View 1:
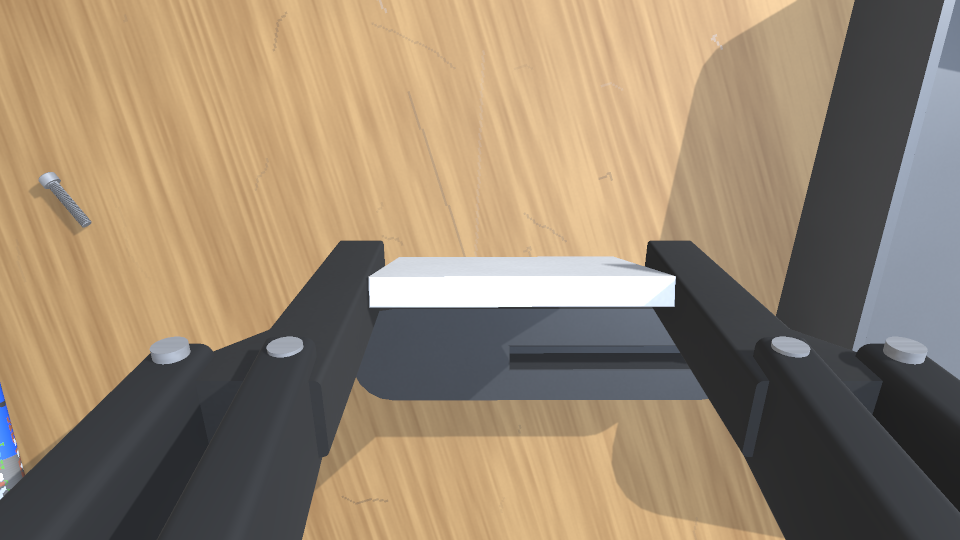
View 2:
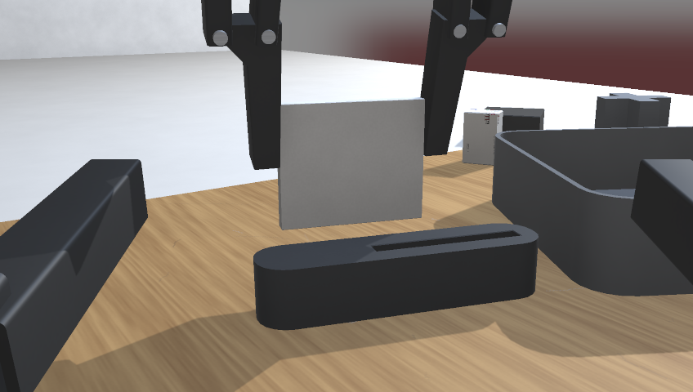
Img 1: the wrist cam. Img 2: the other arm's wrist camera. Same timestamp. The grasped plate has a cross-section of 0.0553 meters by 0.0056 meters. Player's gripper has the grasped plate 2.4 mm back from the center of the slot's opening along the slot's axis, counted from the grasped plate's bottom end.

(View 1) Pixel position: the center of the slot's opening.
[614, 358]

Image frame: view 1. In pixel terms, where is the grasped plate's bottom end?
[506, 267]

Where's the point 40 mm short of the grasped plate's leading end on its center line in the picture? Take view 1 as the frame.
[519, 287]

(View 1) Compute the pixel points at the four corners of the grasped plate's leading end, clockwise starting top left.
[399, 256], [613, 256], [612, 277], [399, 278]

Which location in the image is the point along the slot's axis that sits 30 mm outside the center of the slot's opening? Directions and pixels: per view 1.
[646, 391]

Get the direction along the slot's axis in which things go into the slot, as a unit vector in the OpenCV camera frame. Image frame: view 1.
[-0.01, -0.09, 1.00]

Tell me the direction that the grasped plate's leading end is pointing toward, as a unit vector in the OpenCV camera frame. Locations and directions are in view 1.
[-0.02, -0.10, 0.99]

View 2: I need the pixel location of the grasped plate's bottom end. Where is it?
[351, 221]

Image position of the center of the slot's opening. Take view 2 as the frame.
[447, 240]

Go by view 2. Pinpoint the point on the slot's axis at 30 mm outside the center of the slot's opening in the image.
[449, 159]

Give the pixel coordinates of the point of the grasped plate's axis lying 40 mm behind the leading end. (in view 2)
[351, 118]

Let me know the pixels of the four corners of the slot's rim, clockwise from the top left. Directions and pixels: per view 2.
[371, 245], [512, 230], [521, 235], [376, 251]

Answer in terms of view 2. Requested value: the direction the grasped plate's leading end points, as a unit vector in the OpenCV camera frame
[0.00, 0.96, 0.26]

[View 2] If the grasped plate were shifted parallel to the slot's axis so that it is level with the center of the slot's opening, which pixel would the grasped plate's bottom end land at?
[351, 227]

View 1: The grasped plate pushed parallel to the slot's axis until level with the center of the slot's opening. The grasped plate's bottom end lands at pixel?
[506, 266]

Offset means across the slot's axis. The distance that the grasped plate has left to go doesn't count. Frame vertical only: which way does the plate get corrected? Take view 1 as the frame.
Toward the bottom

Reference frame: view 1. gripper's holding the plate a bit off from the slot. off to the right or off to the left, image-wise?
to the left

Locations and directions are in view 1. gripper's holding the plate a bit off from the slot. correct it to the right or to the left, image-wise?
to the right

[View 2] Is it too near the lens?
No

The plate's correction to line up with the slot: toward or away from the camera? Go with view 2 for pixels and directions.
Toward
